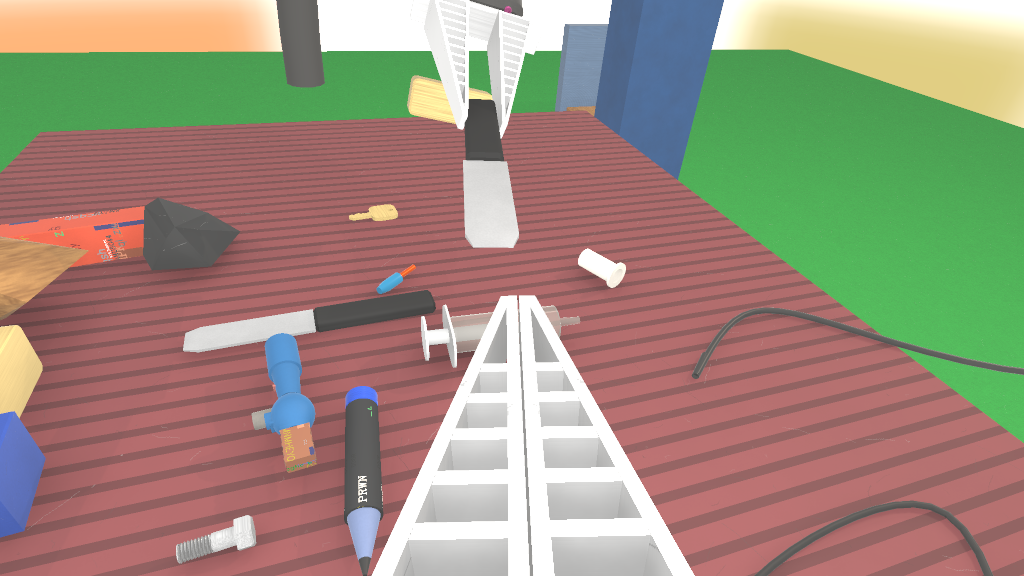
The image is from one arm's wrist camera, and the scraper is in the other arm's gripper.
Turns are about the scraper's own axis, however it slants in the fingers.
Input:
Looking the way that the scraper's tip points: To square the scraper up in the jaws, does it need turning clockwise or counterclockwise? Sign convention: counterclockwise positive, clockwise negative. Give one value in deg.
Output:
13
